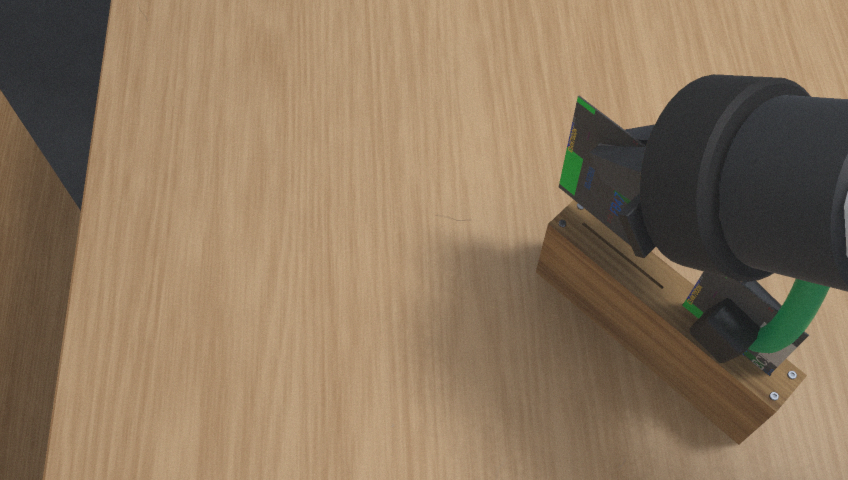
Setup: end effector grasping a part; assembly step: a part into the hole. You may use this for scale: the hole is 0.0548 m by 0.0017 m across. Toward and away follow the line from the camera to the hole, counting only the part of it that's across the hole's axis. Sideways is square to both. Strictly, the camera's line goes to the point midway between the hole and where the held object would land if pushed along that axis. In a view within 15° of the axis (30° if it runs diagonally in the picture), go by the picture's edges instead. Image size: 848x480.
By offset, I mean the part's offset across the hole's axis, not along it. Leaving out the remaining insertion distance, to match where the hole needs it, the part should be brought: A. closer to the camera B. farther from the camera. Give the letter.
A
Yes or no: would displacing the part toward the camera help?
Yes
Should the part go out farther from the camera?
No
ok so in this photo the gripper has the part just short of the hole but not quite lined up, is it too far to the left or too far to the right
too far to the left
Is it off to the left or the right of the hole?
left
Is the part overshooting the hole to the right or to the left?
left
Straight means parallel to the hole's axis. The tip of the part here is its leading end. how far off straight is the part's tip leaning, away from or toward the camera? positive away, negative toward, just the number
+3°
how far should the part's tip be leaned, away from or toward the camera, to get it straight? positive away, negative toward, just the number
-3°
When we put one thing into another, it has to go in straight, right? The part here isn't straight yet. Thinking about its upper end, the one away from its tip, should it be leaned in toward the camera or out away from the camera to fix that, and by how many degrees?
Out away from the camera, 3 degrees.
